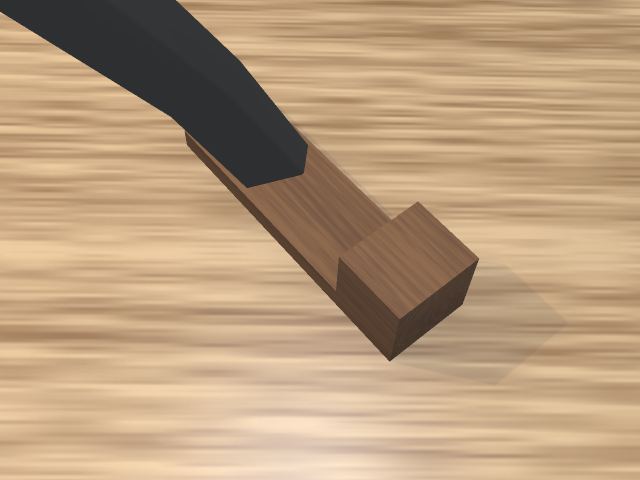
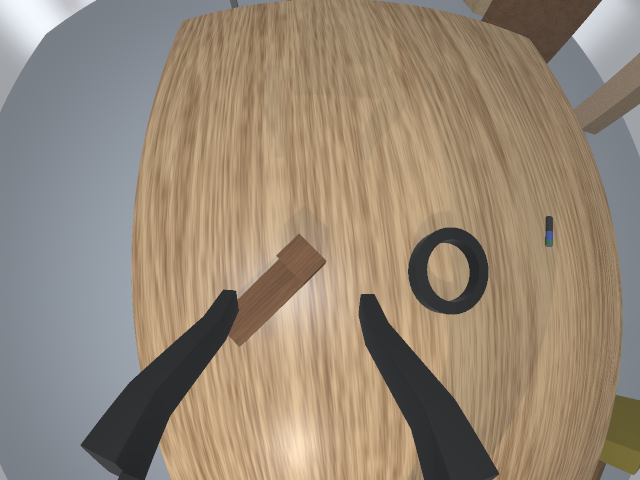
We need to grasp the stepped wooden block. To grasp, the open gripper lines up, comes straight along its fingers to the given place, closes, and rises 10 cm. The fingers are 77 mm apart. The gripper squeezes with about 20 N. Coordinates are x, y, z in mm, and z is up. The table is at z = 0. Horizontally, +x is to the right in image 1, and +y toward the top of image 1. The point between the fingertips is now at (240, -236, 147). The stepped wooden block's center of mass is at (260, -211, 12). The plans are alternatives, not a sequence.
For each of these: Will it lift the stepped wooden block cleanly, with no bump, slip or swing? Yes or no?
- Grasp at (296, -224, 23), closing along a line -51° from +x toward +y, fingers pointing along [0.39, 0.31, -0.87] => Yes
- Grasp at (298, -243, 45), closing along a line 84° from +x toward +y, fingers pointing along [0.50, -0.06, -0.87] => No
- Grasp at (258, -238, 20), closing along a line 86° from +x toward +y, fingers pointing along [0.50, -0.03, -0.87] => No
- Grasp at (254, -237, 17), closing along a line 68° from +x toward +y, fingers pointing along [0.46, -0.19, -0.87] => No
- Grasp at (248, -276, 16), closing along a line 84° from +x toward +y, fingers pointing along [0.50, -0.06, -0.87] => No
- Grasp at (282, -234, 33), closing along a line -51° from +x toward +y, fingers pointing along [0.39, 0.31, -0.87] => Yes
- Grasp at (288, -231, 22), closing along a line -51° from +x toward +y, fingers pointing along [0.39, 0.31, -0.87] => Yes
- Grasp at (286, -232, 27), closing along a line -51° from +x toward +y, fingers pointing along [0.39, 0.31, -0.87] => Yes
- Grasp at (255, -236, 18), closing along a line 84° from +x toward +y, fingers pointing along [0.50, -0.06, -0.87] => No
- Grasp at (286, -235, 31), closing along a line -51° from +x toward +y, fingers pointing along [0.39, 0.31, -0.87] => Yes
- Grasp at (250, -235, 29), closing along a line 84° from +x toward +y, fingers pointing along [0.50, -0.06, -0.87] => No
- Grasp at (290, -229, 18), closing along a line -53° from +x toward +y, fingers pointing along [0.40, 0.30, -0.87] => Yes
